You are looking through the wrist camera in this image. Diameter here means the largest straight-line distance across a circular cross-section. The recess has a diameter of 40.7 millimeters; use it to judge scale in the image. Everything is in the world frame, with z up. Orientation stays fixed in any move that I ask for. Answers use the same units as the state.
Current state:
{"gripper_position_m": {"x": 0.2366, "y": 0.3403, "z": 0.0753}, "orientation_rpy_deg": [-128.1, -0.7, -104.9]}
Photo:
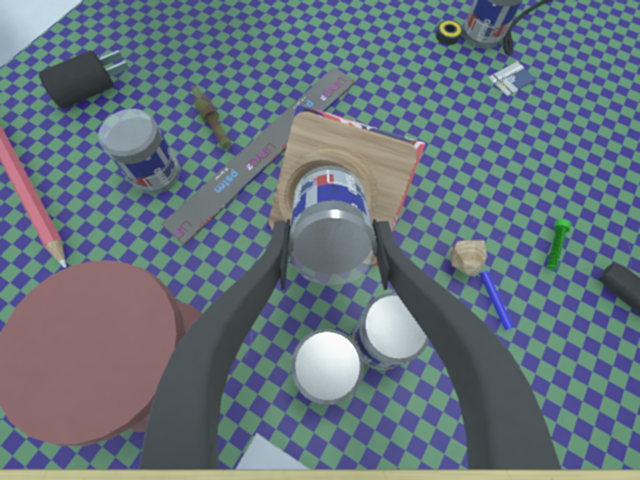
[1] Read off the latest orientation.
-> [-128.1, -0.7, -104.9]
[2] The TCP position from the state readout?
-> {"x": 0.2366, "y": 0.3403, "z": 0.0753}
